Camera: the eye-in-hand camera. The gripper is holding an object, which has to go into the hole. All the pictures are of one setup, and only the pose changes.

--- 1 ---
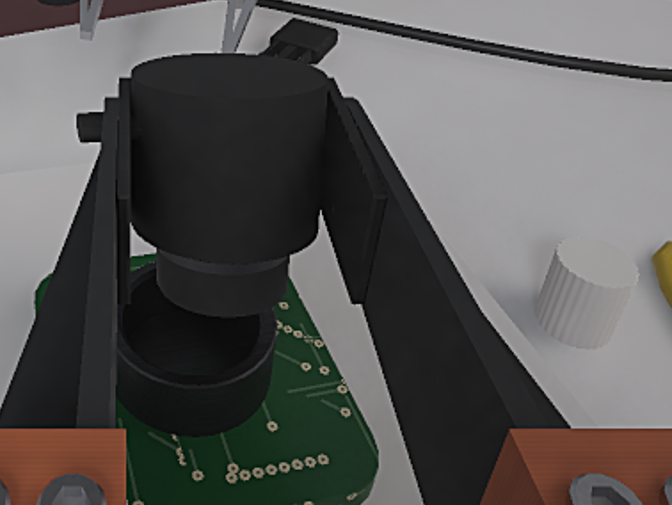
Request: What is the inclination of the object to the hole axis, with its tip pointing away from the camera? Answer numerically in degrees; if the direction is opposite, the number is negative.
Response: -16

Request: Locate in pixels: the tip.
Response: [221, 283]

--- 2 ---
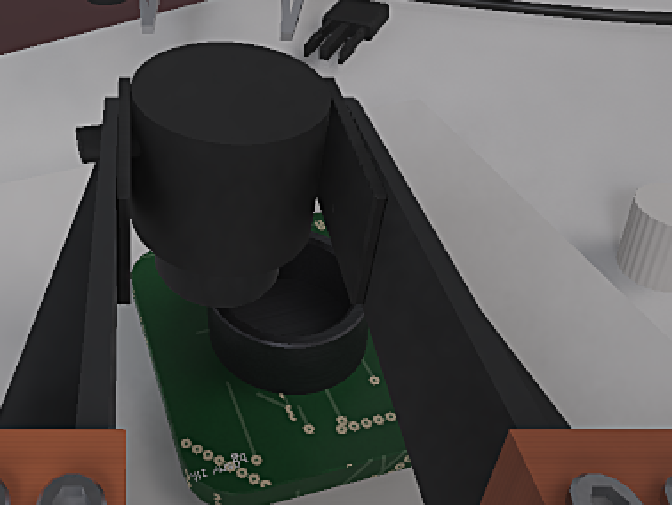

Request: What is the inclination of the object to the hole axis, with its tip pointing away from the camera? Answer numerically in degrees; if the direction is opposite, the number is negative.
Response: -1

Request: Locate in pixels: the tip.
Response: [216, 263]

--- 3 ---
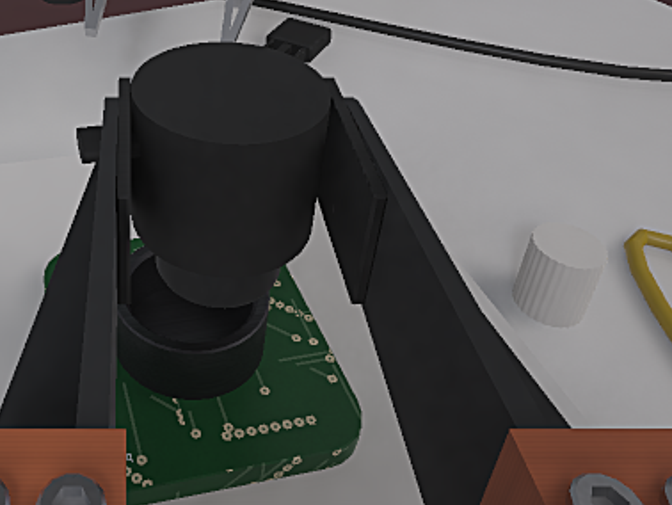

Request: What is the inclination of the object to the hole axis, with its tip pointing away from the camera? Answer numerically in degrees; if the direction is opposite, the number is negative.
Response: 0

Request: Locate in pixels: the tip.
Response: [217, 263]
